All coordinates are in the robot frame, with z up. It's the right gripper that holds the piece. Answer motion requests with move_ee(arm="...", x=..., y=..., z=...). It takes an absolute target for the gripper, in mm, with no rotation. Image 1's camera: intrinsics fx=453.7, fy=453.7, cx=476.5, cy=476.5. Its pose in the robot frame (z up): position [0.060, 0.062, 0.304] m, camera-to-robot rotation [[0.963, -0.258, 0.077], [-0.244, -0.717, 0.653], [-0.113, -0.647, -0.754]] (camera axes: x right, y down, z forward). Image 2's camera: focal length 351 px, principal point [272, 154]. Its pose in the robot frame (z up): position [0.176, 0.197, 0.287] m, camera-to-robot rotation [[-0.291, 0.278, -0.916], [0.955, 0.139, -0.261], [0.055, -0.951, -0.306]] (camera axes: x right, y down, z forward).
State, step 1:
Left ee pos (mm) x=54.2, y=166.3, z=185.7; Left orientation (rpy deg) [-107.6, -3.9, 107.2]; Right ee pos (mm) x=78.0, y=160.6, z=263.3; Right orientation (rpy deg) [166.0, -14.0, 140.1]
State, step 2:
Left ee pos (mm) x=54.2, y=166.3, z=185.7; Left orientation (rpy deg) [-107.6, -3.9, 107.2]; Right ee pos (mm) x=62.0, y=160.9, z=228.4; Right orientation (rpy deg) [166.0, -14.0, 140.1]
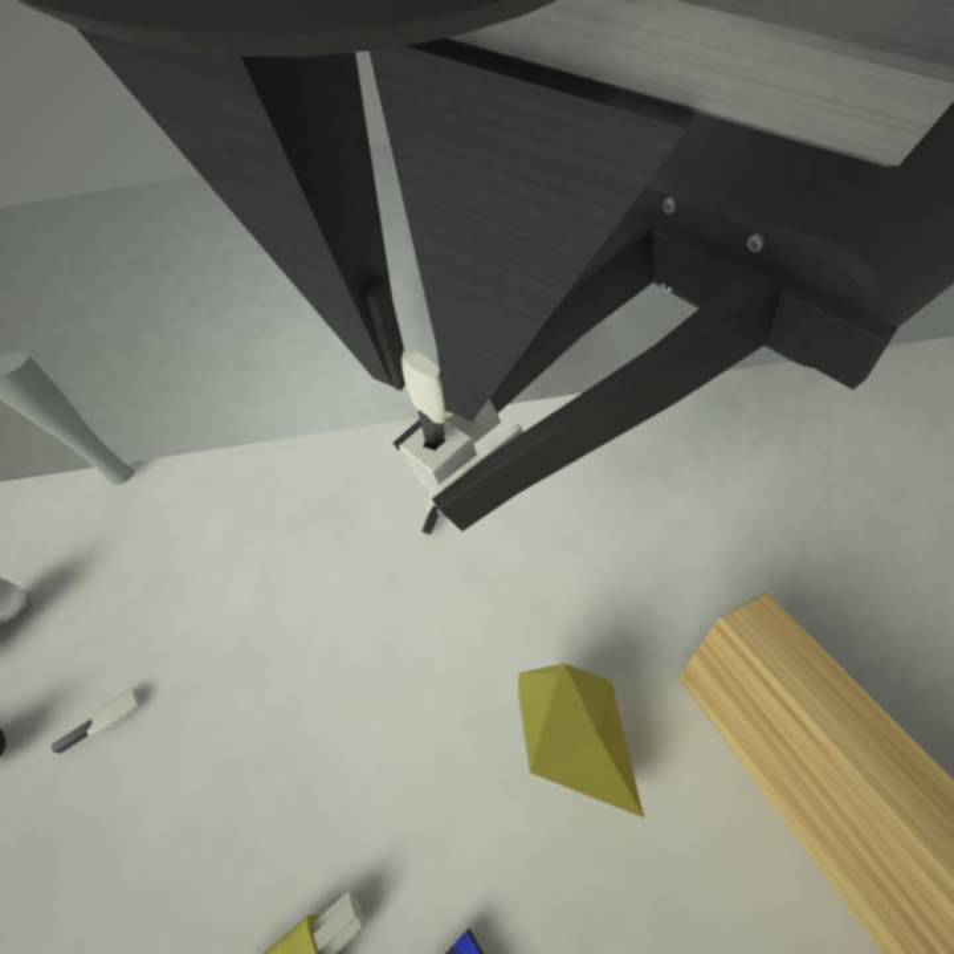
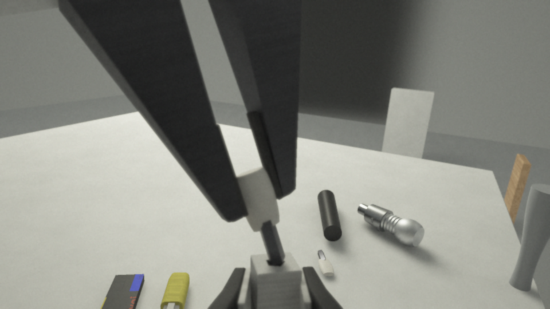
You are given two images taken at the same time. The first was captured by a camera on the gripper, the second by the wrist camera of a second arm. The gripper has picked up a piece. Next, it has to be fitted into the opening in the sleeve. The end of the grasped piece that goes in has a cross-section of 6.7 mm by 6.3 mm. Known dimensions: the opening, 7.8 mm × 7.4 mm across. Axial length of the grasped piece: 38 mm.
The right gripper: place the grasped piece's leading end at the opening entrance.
move_ee(arm="right", x=61.5, y=159.9, z=227.0)

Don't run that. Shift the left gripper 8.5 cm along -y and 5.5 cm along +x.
move_ee(arm="left", x=109.2, y=81.3, z=185.7)
